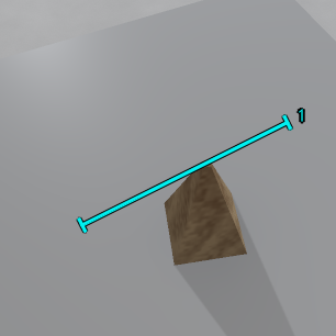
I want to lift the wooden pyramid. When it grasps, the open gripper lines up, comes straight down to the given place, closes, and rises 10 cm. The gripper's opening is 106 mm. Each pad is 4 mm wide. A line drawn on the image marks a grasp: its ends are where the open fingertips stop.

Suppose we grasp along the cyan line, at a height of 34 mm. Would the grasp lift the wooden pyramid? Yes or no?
No
